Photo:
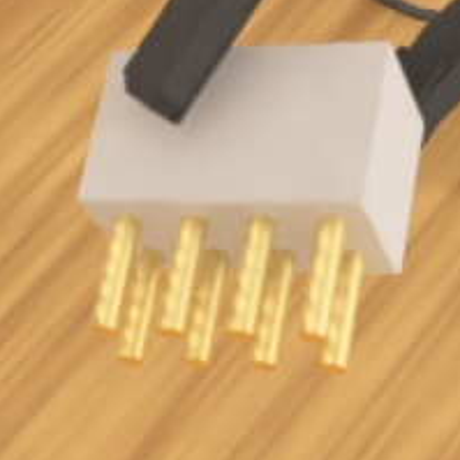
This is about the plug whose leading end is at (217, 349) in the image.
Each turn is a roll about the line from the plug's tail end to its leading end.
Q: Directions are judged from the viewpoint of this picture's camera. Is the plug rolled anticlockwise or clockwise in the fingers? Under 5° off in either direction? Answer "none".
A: Clockwise
